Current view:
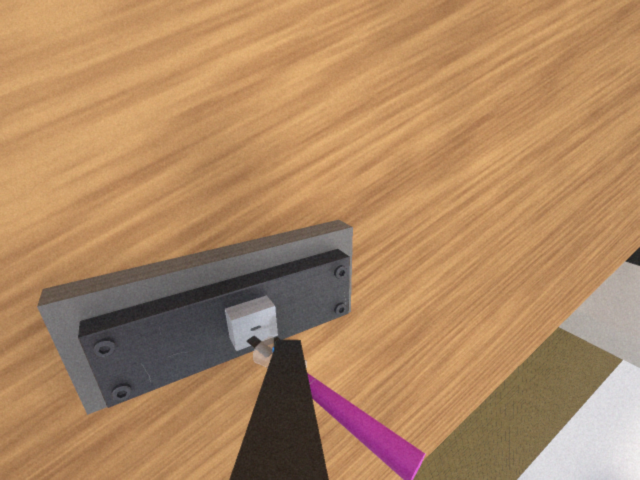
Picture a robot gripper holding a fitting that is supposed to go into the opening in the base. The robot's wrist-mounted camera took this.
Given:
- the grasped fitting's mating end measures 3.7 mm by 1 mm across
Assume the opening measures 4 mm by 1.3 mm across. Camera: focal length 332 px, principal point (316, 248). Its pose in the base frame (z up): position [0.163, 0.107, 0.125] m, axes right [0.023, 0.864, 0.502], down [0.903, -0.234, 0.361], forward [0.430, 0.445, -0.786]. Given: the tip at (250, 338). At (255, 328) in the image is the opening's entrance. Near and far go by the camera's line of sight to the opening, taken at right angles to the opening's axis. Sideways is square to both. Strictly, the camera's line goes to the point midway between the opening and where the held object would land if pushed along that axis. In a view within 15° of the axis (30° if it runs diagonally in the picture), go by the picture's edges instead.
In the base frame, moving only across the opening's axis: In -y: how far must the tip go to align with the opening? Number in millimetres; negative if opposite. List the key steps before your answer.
Move right ≈ 3.4 mm, along [-0.32, 0.95, 0.00]
Move away from the camera ≈ 0.9 mm, along [0.95, 0.32, 0.00]
y: 3.4 × 0.95 + 0.9 × 0.32 = 3.5 mm
Answer: -3.5

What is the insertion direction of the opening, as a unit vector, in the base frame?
[0.00, 0.00, -1.00]

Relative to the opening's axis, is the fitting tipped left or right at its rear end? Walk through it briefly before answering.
Tip at (250, 338)
50 mm back along its center line: (372, 433)
If it were straight, that would be at (325, 463)
The difference has a component of 57.8 px right
At about 4.16 px/mm, that's 57.8 / 4.16 = 13.9 mm
Its rear end leans asin(13.9 / 50) = 16° that way, so its tip points left
Answer: right

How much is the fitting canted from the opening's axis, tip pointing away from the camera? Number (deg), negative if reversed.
-13

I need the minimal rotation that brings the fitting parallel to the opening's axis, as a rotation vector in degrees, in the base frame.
[19, -6, 0]

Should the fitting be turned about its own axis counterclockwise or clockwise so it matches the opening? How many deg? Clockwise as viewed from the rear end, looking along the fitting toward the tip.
Hard to tell from this view: somewhere between 19° clockwise and 12° counterclockwise. A closer look or another angle would help.
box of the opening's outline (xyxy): [250, 325, 261, 331]
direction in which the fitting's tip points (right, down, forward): [-0.76, -0.36, 0.54]
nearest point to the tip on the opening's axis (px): (259, 334)
